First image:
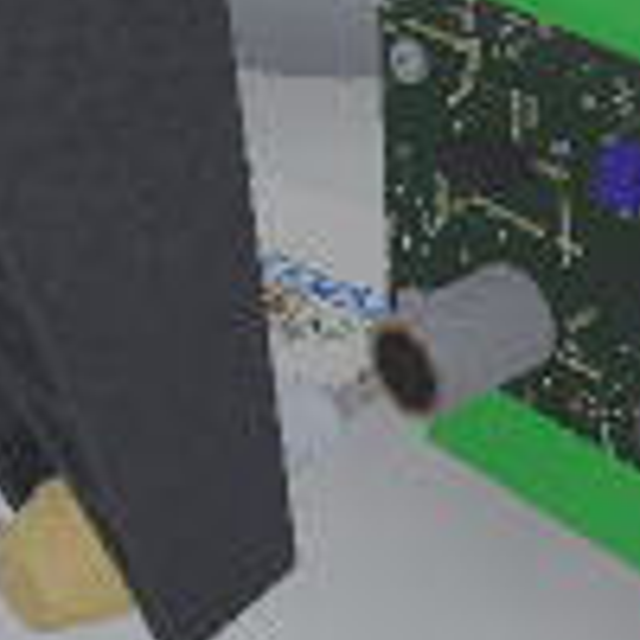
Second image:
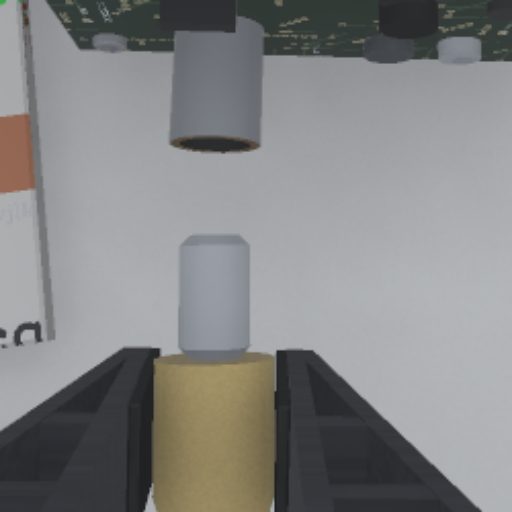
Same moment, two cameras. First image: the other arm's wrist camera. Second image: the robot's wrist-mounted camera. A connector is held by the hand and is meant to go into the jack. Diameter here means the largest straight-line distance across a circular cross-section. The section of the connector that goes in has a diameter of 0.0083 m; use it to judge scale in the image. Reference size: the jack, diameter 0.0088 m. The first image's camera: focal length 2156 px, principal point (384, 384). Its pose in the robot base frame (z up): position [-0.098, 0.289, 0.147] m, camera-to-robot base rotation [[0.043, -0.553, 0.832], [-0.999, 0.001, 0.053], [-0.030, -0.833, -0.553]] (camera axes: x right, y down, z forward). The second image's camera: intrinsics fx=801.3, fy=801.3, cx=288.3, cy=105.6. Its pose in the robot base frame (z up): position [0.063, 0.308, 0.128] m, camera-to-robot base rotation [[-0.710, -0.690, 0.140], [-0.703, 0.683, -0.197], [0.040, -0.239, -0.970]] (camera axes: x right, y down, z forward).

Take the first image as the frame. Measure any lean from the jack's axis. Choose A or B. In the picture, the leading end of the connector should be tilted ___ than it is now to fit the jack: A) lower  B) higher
A
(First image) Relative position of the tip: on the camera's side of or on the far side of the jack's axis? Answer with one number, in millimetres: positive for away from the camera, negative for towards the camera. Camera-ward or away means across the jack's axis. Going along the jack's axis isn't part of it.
-0.9
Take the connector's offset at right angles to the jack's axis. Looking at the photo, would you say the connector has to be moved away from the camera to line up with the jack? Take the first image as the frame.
Yes
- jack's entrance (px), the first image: (405, 370)
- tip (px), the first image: (321, 407)
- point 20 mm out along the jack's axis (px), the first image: (245, 451)
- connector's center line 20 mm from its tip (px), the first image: (157, 506)
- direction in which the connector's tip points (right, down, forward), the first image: [0.72, -0.44, 0.53]
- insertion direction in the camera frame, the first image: [0.75, -0.38, 0.54]
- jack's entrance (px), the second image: (215, 144)
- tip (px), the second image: (214, 235)
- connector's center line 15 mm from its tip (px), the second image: (214, 366)
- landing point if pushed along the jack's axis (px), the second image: (217, 143)
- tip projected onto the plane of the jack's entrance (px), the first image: (407, 364)
